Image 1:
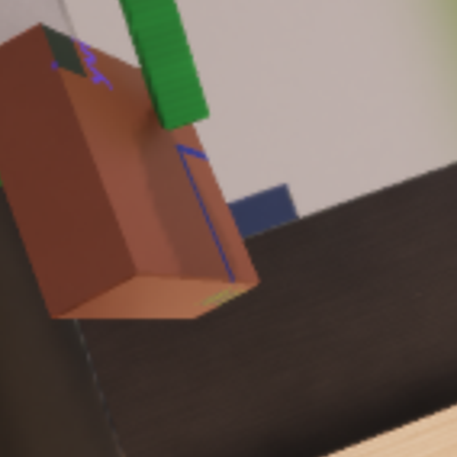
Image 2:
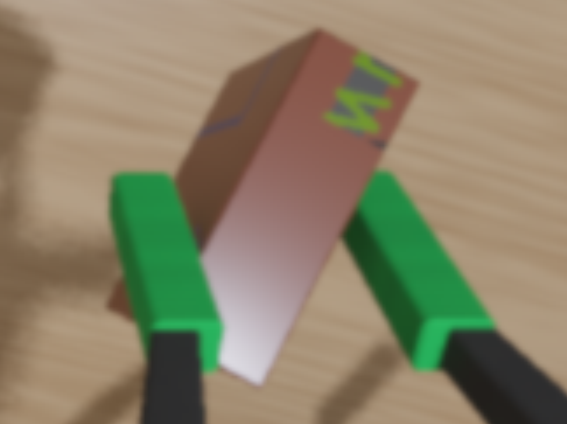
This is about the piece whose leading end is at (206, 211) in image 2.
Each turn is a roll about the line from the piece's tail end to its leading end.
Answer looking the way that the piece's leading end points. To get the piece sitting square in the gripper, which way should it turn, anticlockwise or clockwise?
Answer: anticlockwise

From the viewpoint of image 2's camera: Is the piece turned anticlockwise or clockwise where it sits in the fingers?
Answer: clockwise

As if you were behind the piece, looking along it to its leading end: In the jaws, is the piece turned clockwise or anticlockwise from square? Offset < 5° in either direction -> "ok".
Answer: clockwise

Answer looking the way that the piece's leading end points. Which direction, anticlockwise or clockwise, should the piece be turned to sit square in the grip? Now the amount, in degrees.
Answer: 29° anticlockwise
